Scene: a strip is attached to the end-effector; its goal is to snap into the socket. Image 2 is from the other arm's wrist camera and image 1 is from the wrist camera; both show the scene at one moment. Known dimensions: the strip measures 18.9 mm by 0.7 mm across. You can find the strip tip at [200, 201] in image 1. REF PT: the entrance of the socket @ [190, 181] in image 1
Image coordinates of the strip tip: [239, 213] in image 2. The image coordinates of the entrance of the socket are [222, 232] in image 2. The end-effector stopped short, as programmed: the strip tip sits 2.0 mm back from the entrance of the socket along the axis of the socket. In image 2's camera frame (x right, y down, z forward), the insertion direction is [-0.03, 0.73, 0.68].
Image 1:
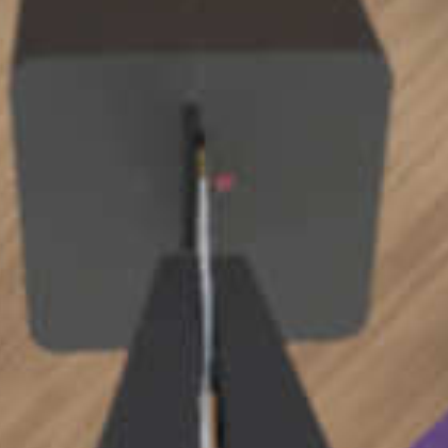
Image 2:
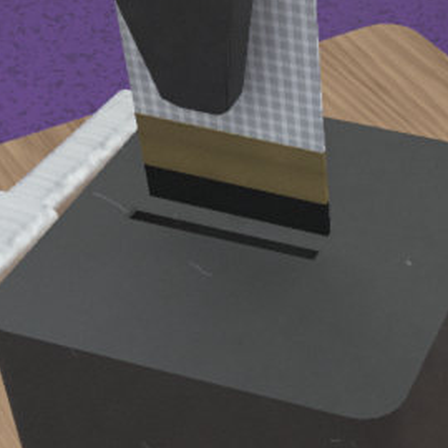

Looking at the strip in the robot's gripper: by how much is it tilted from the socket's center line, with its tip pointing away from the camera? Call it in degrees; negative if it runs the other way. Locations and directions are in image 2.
2.9

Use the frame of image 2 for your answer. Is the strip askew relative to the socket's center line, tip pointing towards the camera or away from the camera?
away

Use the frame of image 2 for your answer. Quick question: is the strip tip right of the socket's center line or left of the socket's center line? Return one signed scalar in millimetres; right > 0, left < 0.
2

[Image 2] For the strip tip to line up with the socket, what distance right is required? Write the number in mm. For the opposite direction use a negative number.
-2

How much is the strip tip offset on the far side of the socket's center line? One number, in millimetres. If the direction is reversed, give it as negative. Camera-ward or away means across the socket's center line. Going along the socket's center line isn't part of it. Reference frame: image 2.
0

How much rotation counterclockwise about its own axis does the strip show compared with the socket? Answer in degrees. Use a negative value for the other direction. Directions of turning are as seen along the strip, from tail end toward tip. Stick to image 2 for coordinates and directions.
0.0
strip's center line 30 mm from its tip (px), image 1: [206, 379]
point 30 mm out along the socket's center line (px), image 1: [211, 351]
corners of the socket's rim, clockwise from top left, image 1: [183, 106], [197, 105], [196, 251], [183, 252]
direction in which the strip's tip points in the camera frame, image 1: [-0.06, -0.55, 0.83]
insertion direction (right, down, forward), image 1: [-0.11, -0.54, 0.83]
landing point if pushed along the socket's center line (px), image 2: [240, 229]
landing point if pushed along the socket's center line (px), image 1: [198, 192]
